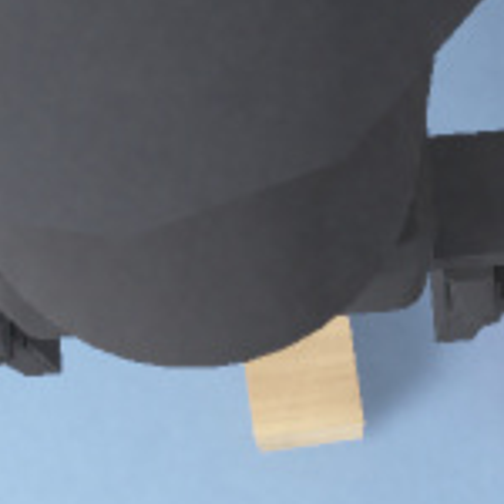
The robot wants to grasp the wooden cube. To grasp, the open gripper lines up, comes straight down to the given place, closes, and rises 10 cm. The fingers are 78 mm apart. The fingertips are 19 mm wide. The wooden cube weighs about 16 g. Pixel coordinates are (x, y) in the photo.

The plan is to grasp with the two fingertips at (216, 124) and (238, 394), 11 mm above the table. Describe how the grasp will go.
A finger hits the wooden cube on the way in.
